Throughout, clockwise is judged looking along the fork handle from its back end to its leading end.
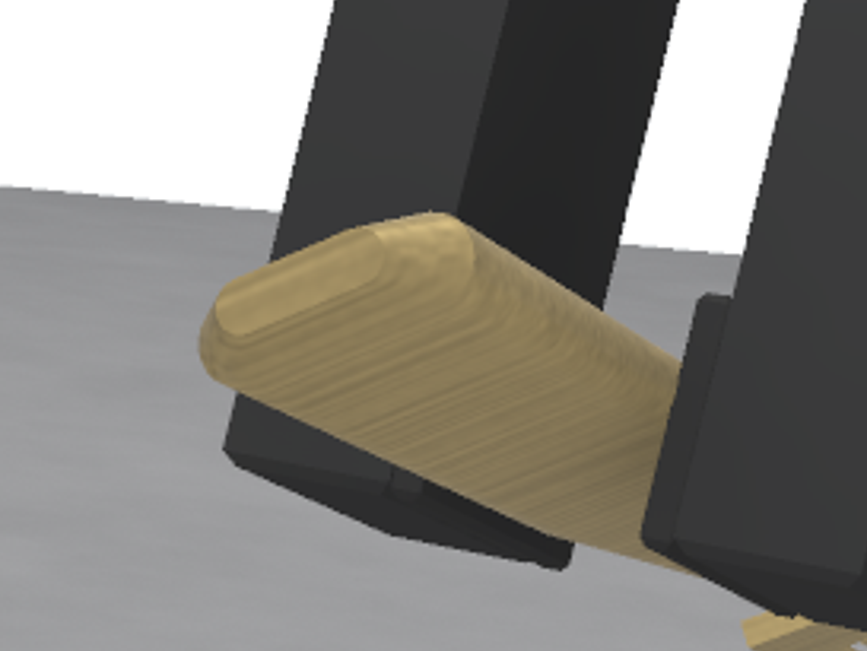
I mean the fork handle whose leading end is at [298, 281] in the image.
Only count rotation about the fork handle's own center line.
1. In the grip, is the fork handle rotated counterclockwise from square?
no
